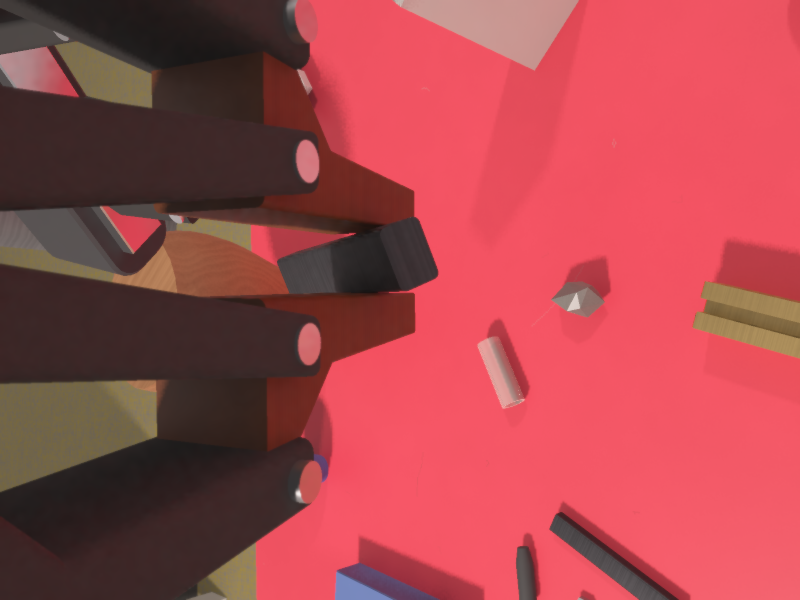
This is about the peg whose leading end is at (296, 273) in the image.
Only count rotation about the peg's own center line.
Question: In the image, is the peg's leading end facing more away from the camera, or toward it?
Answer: Away
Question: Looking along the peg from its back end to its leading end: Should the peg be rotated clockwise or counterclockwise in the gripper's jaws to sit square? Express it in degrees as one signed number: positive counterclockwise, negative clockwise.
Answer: -22
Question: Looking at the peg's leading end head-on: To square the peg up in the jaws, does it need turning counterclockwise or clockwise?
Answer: Counterclockwise
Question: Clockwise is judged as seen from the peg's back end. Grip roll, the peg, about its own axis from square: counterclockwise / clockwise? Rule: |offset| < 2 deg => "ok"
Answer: Counterclockwise
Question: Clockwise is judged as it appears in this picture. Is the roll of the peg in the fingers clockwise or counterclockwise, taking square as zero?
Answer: Counterclockwise
